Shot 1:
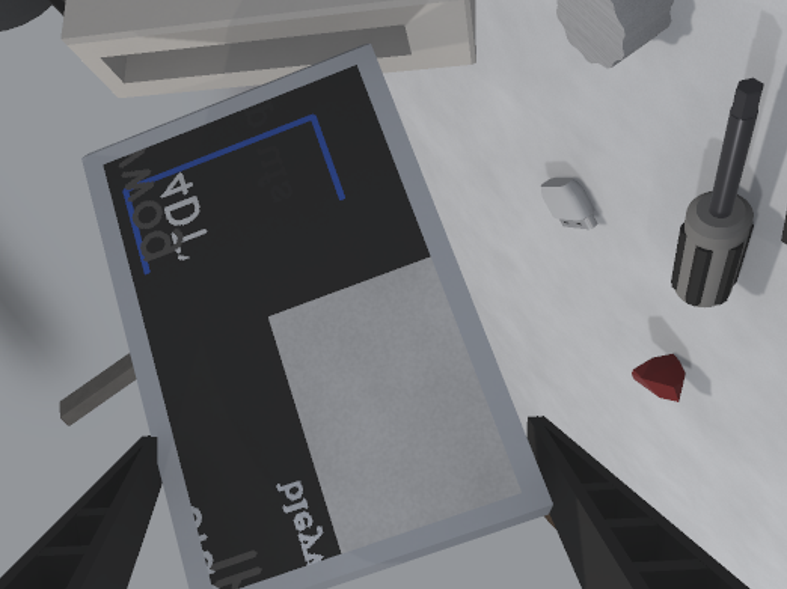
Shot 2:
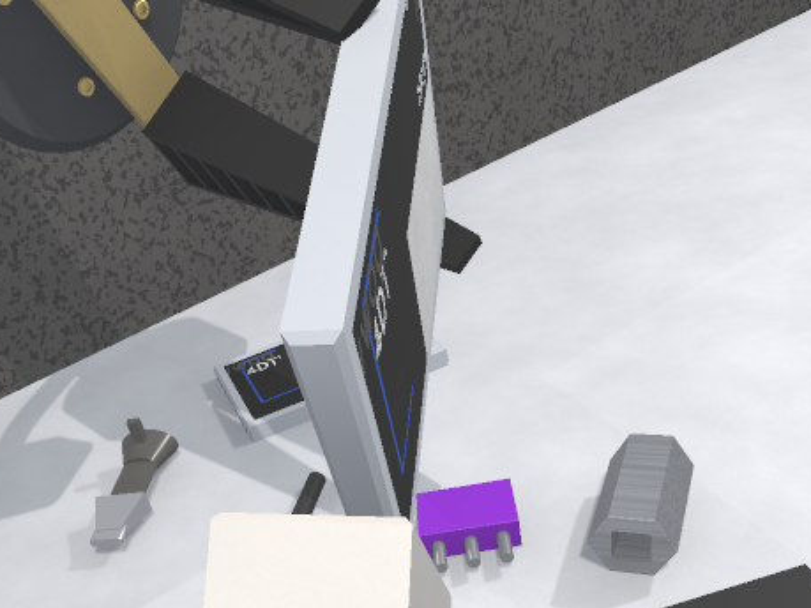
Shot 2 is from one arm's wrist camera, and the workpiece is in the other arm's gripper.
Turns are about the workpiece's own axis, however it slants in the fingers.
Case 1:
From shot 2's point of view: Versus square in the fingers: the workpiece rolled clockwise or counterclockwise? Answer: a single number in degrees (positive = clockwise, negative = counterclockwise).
9
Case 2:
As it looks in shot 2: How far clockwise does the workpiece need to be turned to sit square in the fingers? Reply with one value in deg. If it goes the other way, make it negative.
-9
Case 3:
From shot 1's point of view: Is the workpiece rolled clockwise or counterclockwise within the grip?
counterclockwise
